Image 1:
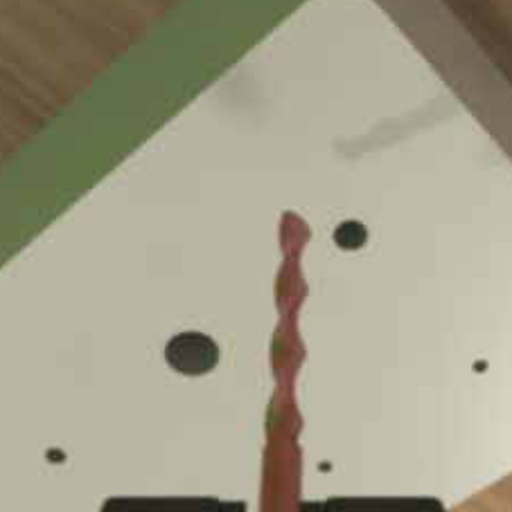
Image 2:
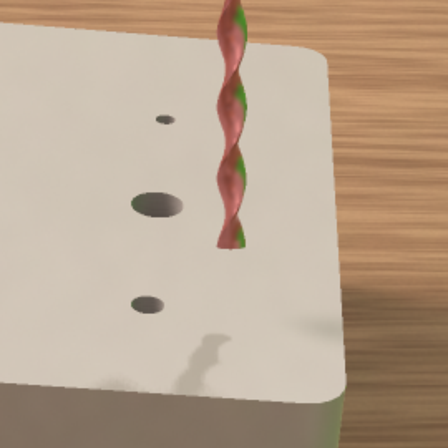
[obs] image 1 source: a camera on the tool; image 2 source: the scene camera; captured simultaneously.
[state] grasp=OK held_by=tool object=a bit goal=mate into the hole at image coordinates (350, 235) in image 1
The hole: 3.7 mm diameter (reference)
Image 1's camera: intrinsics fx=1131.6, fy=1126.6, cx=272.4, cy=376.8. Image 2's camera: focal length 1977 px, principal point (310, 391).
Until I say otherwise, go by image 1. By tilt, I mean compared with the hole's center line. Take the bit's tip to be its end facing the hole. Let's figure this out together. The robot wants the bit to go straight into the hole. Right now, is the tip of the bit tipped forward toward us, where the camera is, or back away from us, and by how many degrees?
Forward toward us, 8 degrees.
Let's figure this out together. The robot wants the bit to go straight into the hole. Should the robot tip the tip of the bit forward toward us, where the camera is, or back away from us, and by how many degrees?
Back away from us, 8 degrees.
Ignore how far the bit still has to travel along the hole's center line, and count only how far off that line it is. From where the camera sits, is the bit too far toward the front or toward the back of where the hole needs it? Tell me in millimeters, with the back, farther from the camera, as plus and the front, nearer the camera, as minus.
-7 mm
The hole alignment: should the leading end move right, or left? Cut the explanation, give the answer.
right
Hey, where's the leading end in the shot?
(295, 221)
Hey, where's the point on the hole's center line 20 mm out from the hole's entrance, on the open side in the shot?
(362, 351)
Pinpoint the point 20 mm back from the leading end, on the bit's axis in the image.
(287, 373)
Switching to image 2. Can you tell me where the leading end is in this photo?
(231, 246)
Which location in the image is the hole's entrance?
(147, 304)
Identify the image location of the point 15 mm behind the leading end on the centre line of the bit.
(231, 112)
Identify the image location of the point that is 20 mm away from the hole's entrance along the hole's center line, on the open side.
(157, 139)
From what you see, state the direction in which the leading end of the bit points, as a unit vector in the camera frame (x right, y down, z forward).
[-0.02, 0.89, 0.45]
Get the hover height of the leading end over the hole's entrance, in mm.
8
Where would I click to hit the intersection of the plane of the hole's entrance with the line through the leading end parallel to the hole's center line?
(226, 309)
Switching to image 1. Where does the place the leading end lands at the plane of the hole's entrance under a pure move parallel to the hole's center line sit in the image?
(294, 180)
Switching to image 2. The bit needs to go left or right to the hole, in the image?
Left
